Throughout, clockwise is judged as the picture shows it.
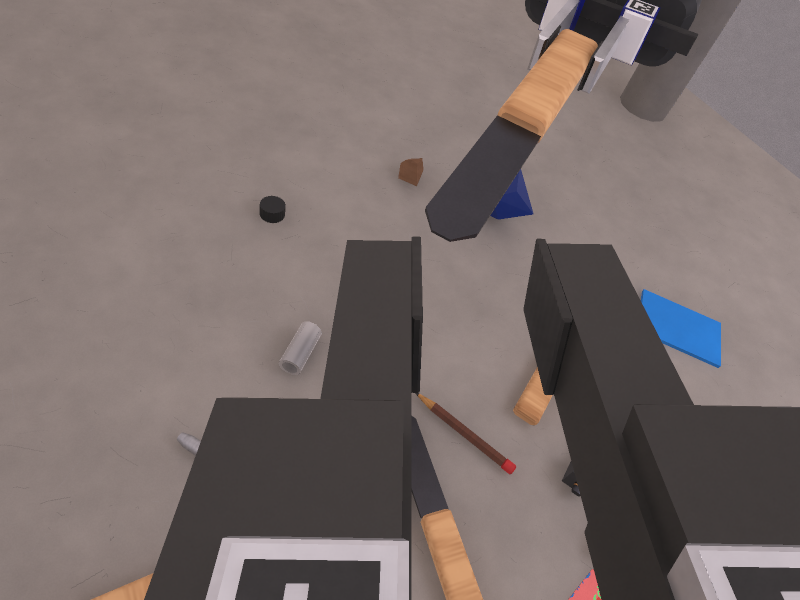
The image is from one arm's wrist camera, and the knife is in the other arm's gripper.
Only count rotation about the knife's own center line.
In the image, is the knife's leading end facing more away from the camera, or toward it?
Toward
